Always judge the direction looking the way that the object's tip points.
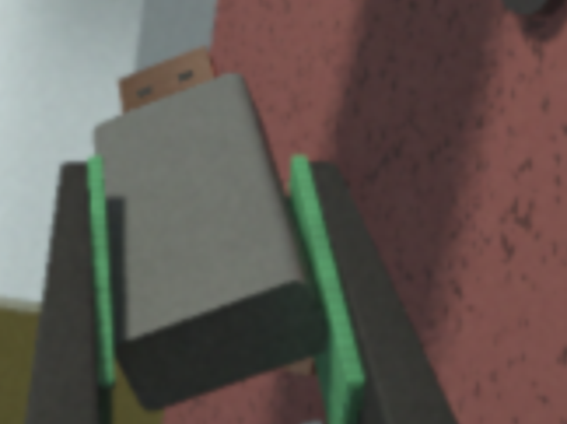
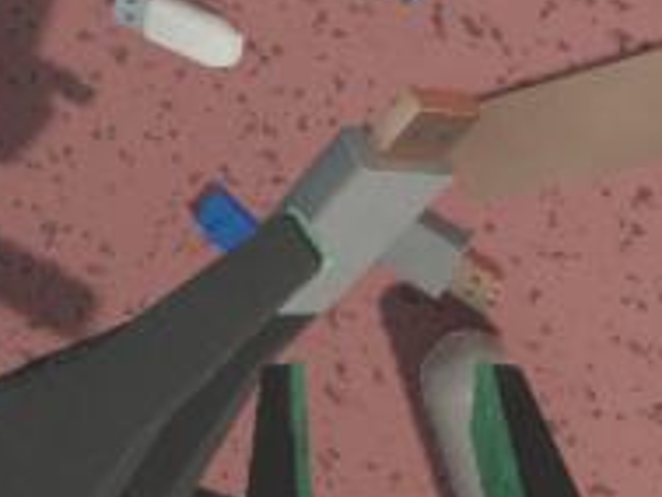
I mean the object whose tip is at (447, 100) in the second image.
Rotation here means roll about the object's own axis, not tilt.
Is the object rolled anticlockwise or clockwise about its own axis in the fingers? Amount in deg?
anticlockwise, 23°
